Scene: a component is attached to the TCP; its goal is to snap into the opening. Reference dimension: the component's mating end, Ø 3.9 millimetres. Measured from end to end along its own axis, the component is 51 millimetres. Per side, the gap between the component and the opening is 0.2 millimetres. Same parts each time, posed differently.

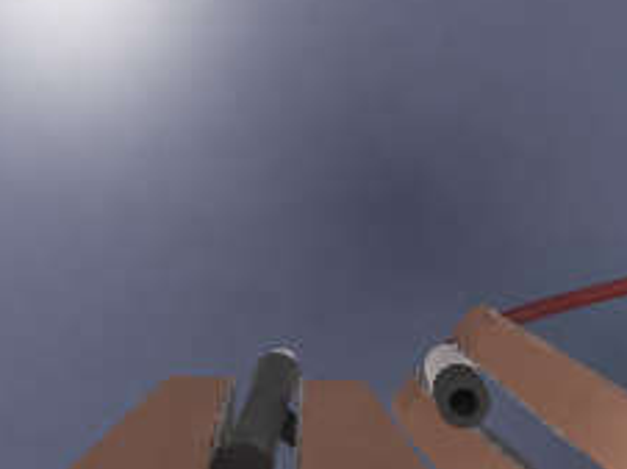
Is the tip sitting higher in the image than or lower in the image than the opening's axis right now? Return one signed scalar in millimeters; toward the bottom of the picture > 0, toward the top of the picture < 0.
-8.8
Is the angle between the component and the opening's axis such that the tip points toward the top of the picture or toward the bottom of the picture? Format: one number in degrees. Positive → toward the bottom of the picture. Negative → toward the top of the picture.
1
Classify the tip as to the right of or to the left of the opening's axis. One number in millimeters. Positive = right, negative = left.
-25.5
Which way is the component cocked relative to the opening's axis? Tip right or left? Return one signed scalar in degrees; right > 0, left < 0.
3
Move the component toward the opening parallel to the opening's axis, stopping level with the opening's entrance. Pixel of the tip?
(284, 342)

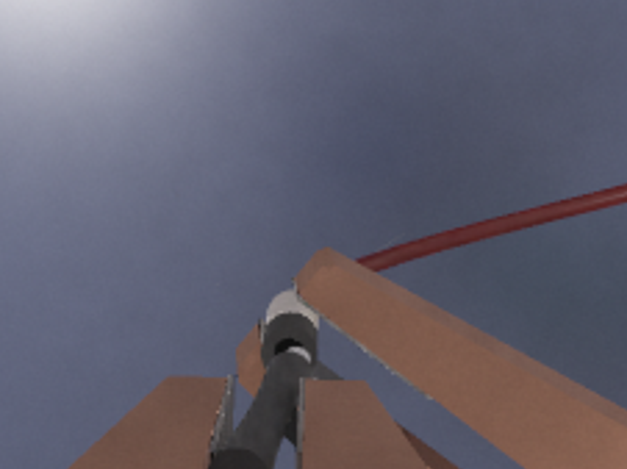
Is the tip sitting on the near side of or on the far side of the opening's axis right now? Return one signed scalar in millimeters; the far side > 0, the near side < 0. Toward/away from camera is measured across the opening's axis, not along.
0.4
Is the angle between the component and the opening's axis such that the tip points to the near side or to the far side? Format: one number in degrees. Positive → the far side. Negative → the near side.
2
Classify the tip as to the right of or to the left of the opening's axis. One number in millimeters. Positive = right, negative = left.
1.0
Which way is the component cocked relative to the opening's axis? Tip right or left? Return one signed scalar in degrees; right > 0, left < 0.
5
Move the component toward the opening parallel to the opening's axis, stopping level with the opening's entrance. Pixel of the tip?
(296, 357)

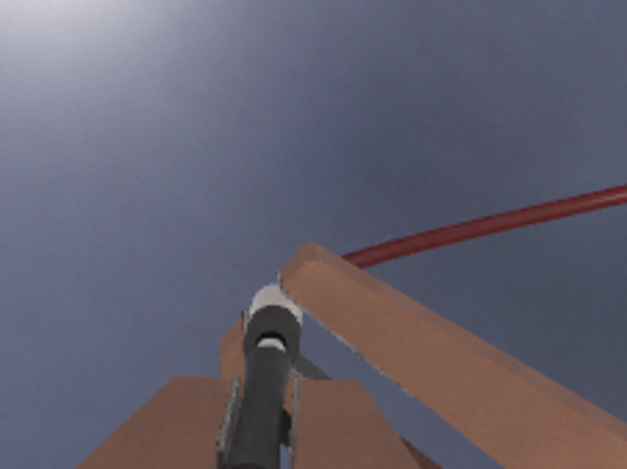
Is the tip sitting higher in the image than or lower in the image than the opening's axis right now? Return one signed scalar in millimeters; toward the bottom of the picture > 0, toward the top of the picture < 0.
0.0
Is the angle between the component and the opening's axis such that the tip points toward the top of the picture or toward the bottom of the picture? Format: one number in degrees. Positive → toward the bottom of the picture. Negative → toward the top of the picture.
0
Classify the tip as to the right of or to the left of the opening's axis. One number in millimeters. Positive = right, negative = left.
0.0
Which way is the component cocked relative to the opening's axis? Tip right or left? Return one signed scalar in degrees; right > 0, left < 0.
0
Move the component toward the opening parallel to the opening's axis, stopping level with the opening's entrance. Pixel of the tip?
(271, 346)
